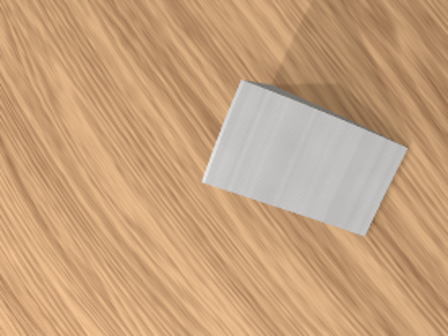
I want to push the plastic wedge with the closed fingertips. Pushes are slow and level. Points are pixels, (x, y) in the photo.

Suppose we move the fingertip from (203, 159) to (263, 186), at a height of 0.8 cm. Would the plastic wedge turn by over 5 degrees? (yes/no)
yes
